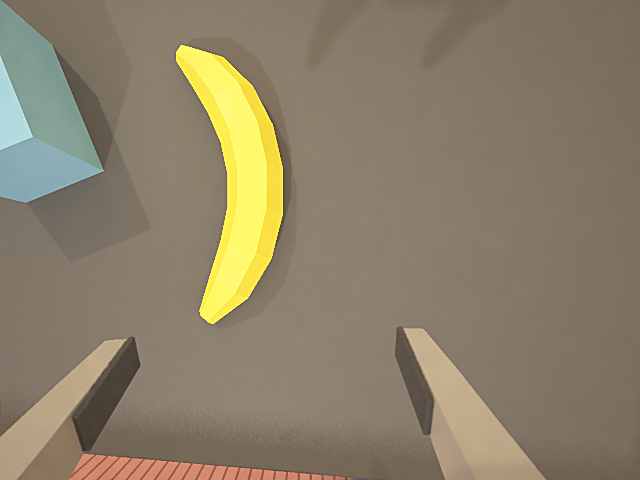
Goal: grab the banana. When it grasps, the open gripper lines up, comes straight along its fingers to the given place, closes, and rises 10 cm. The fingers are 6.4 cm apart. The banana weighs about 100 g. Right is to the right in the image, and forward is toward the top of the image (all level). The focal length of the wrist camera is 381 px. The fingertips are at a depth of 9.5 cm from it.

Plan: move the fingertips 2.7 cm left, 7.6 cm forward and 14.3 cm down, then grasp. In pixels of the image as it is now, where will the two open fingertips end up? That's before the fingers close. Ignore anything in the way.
[198, 179] and [299, 177]

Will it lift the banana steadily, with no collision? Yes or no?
Yes
